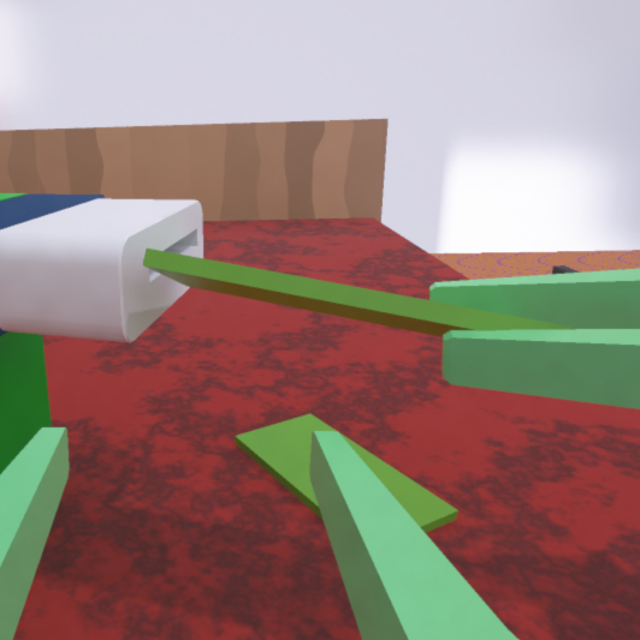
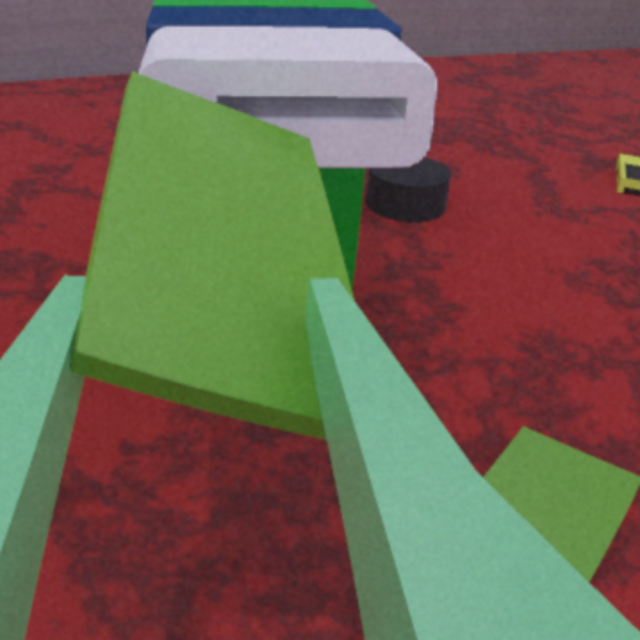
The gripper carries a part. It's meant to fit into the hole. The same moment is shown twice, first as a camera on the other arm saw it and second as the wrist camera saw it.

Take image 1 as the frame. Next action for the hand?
Tilt the part's tail end 8° toward the top of the picture and 2° toward the viewer, pivoting on its tip. Roll it 22° anticlockwise, as seen from its tail end. Move the part 5.2 mm toward the top of the picture and 23.1 mm away from the viewer. Then slide it straight in.

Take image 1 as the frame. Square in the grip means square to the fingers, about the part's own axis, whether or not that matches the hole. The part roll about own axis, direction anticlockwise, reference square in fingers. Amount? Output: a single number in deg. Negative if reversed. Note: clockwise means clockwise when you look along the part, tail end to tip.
-22
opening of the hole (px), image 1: (176, 252)
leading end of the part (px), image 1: (168, 269)
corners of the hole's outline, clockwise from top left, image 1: (148, 260), (197, 228), (197, 246), (149, 282)
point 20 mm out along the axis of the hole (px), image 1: (237, 254)
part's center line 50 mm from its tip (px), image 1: (351, 305)
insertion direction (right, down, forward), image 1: [-0.95, -0.06, 0.31]
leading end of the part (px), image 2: (220, 112)
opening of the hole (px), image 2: (313, 108)
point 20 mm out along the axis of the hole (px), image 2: (325, 135)
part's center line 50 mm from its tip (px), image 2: (226, 232)
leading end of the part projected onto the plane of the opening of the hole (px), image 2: (219, 105)
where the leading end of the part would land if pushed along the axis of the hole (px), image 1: (150, 268)
